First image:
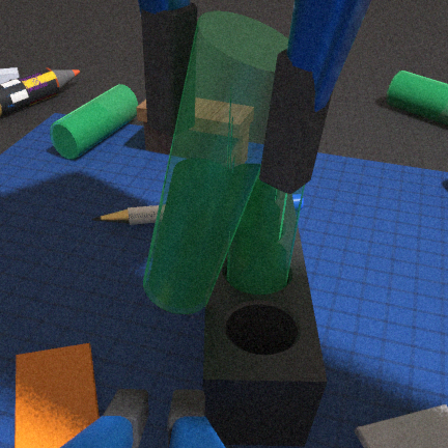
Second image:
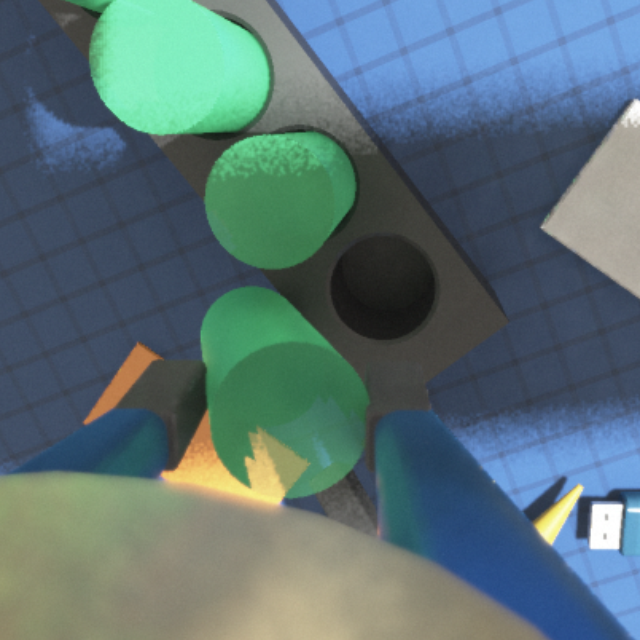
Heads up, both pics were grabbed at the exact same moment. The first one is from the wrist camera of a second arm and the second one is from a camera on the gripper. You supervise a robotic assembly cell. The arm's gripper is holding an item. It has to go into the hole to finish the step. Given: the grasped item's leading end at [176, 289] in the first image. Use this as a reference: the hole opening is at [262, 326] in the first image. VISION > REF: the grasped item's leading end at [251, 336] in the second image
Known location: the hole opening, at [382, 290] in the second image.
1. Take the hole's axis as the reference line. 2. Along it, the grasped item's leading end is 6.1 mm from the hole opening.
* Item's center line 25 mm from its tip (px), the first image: [193, 231]
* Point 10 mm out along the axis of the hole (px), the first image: [265, 303]
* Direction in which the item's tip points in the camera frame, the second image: [-0.22, -0.21, 0.95]
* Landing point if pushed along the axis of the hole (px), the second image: [256, 330]
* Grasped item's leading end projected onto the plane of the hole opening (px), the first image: [177, 303]
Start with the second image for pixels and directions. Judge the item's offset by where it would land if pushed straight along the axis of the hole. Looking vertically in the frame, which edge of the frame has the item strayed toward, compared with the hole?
The bottom edge
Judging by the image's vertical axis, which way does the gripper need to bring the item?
Up
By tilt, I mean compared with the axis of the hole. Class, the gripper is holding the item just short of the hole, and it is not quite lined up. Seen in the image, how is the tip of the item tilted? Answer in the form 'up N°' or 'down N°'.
down 5°
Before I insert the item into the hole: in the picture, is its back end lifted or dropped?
Lifted
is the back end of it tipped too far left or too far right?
right
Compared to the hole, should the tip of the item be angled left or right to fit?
Right.
